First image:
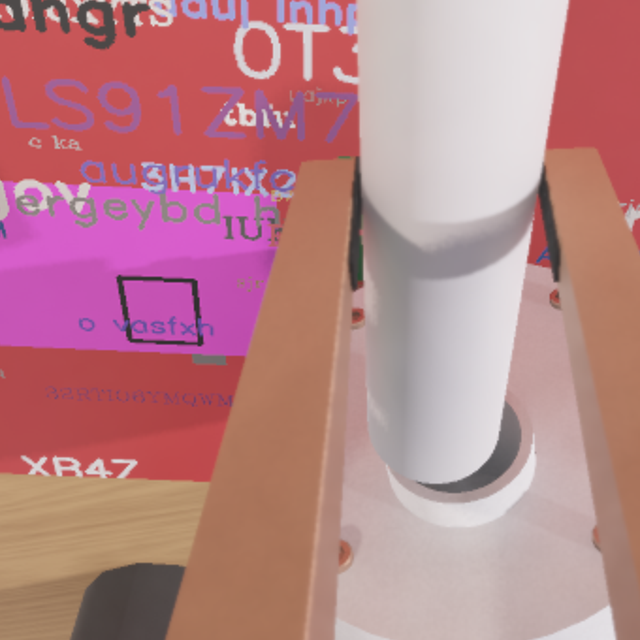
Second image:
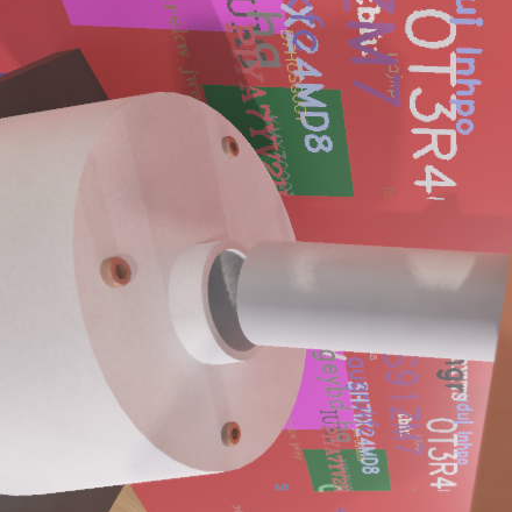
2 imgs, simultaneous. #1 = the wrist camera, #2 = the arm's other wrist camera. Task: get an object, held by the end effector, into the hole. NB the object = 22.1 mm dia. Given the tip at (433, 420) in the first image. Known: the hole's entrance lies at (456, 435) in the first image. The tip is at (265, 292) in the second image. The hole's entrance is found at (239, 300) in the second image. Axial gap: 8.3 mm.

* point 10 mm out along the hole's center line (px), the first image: (450, 398)
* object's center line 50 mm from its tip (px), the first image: (446, 215)
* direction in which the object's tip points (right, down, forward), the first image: [-0.01, 0.75, 0.67]
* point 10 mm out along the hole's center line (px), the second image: (283, 293)
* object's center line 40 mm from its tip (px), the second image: (454, 304)
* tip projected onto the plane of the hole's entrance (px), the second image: (227, 297)
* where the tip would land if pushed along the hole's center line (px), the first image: (439, 451)

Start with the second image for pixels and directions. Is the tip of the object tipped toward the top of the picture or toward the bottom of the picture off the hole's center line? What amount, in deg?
up, 11.4°

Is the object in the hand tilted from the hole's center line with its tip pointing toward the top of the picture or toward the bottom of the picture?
up

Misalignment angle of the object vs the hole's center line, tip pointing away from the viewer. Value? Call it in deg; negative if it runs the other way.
+0.9

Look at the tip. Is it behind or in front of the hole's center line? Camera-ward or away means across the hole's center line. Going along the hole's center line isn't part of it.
in front

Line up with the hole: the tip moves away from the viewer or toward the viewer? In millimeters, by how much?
away, 4.3 mm

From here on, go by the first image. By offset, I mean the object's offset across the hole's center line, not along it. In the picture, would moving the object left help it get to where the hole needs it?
No

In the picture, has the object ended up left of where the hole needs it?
Yes

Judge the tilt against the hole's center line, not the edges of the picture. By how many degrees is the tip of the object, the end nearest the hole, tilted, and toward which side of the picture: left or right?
8.0° to the left
